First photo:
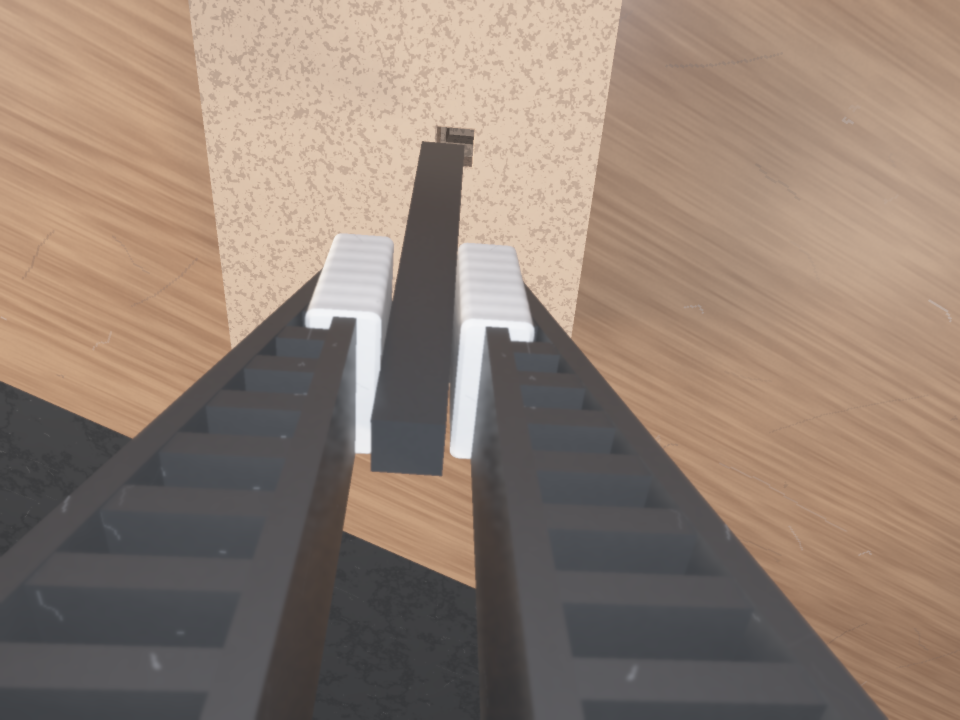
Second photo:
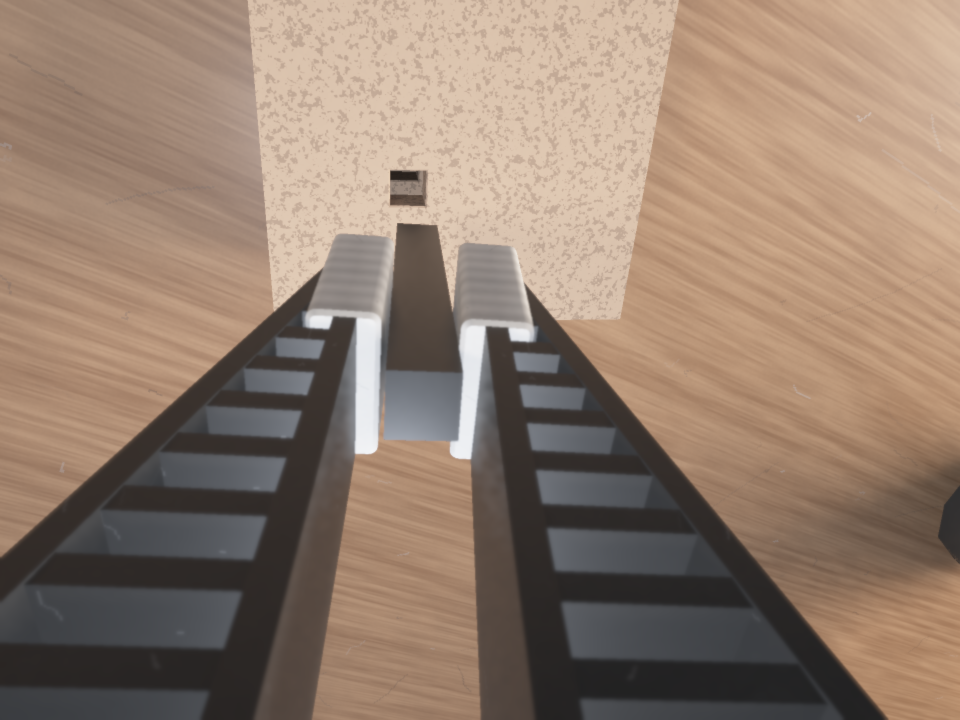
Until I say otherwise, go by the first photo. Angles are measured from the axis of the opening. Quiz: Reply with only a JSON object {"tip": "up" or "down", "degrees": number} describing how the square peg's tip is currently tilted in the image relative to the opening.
{"tip": "up", "degrees": 8}
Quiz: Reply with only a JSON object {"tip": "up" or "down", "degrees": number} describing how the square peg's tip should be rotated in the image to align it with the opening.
{"tip": "down", "degrees": 8}
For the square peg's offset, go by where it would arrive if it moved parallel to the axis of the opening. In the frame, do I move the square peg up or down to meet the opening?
down
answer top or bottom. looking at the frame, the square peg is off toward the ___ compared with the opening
top
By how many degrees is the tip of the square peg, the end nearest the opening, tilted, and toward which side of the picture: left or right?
4° to the left
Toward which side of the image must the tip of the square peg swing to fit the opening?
Right
